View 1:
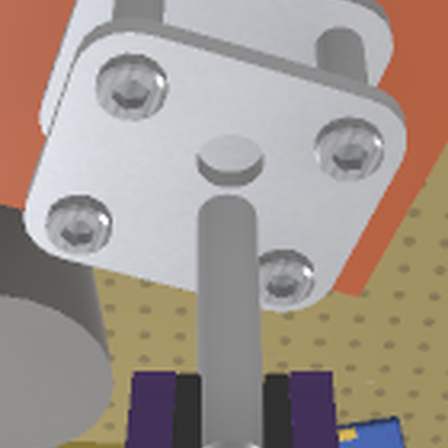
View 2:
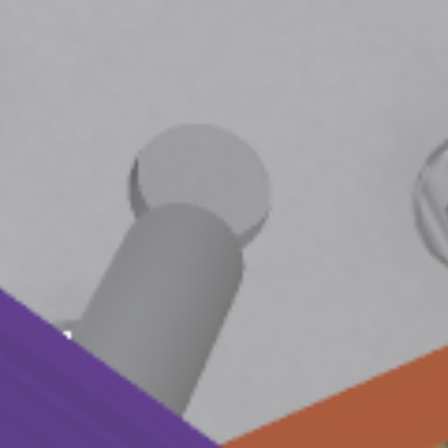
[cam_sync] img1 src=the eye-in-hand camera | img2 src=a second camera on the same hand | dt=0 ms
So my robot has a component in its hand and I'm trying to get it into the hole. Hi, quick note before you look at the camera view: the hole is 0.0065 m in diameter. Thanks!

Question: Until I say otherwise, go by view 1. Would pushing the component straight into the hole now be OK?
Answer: Yes. It's lined up and straight, so slide it straight in.

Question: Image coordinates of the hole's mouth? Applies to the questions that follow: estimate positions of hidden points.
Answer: (230,161)

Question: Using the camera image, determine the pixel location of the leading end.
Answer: (227,212)

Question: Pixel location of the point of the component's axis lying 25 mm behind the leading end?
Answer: (230,424)

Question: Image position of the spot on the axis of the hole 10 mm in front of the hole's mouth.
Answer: (230,231)

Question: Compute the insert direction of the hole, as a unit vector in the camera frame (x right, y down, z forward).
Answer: [0.00, -0.75, 0.67]

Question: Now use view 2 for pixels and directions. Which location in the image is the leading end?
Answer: (184,258)

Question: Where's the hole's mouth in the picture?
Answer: (199,192)

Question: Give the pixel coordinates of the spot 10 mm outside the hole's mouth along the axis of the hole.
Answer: (165,275)

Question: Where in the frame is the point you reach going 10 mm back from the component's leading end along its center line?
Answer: (140,347)

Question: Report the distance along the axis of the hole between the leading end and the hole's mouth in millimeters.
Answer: 8 mm

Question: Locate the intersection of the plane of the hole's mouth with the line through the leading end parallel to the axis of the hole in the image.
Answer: (210,193)

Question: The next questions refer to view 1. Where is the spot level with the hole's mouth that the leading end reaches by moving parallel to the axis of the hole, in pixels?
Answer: (227,158)
